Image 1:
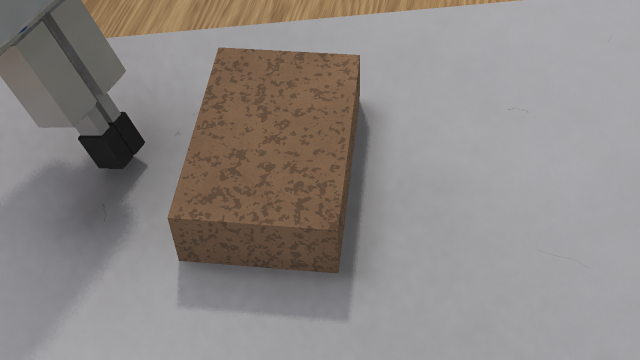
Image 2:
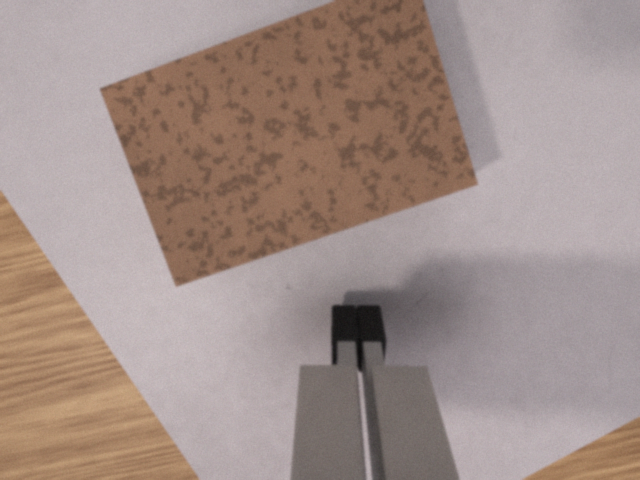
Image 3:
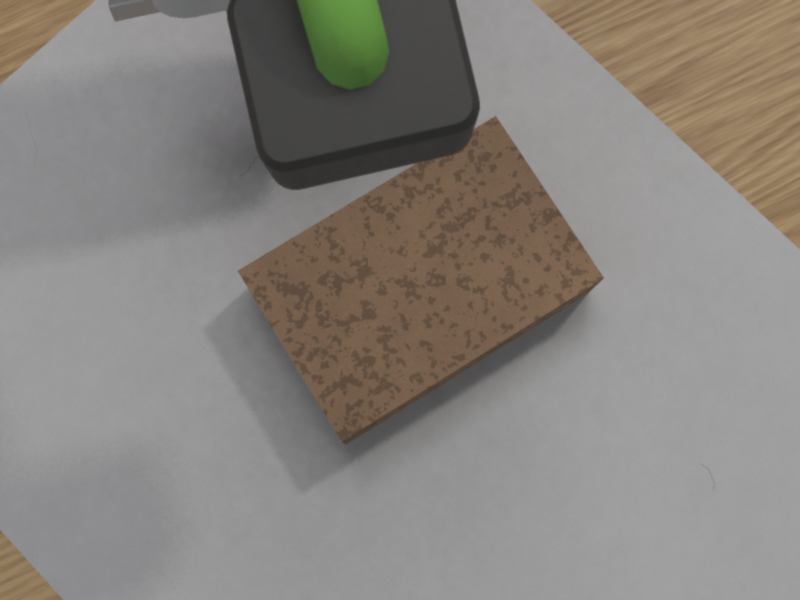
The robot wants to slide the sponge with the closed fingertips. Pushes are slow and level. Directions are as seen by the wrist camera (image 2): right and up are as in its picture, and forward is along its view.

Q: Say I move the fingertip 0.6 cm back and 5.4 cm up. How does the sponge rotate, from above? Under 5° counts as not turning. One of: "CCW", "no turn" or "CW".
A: CCW

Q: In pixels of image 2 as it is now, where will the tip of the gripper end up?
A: [355, 169]

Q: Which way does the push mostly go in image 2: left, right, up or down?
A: up
